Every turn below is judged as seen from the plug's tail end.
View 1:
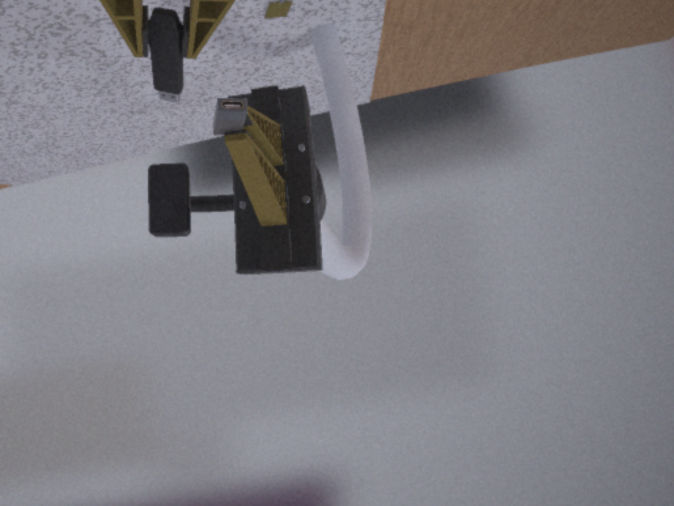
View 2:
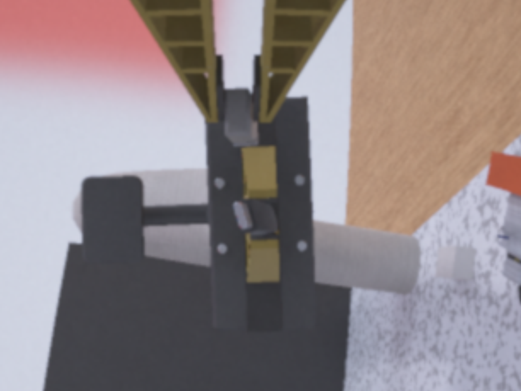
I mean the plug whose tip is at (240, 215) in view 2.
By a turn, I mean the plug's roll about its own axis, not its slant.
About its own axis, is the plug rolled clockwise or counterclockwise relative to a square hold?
Clockwise
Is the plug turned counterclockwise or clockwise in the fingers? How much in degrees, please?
Clockwise, 15 degrees
